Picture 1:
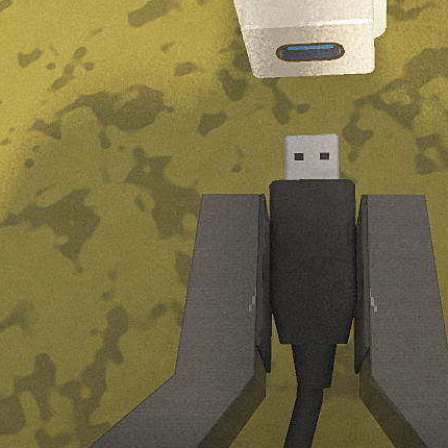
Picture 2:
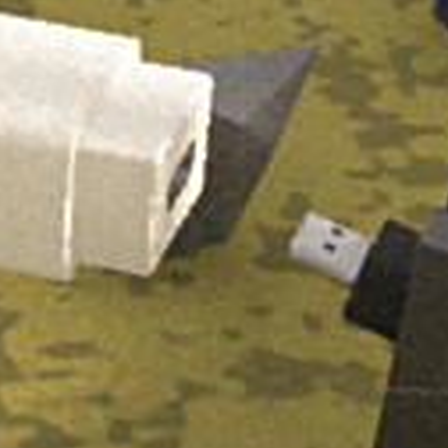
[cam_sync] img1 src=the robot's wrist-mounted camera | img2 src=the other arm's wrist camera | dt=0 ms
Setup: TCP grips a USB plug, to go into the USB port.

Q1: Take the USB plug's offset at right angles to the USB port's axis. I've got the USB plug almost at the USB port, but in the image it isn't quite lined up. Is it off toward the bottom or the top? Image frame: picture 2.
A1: bottom
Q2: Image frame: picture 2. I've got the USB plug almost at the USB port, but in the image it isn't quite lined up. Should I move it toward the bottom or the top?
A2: top
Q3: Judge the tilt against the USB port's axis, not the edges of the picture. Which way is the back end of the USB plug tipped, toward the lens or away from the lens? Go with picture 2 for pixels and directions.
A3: Away from the lens
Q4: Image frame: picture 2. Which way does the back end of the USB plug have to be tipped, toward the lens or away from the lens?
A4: Toward the lens
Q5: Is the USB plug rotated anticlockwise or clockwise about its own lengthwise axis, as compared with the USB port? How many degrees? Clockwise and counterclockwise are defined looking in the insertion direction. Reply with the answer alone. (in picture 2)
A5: clockwise, 5°
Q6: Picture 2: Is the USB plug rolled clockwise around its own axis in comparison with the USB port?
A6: yes
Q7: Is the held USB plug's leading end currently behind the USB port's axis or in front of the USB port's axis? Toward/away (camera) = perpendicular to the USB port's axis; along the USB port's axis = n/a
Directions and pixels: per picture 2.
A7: behind
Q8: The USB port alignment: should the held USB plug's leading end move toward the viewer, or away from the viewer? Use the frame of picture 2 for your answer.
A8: toward
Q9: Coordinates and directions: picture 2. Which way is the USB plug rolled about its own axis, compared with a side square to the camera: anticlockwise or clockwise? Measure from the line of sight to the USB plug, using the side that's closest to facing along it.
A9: anticlockwise
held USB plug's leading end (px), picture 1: (311, 135)
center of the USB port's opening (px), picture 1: (310, 52)
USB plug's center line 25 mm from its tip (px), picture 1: (313, 309)
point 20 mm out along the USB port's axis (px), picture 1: (309, 174)
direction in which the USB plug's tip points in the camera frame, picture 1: [-0.01, -0.99, 0.13]
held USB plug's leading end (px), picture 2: (296, 235)
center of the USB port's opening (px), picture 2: (181, 175)
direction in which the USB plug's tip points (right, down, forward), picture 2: [-0.90, -0.43, 0.07]
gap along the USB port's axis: 12 mm
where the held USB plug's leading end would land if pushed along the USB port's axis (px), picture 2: (177, 211)
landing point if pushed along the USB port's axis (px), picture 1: (312, 67)
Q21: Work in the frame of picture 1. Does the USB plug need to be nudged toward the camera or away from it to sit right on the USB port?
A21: Toward it
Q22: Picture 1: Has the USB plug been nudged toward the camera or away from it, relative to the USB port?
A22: Away from it
